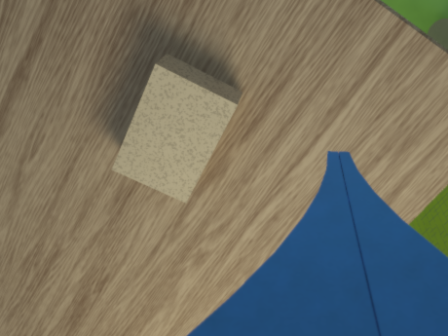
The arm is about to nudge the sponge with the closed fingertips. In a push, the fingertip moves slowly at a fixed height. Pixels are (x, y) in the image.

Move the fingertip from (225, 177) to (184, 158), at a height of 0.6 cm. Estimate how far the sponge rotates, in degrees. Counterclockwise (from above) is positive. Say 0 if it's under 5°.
-19
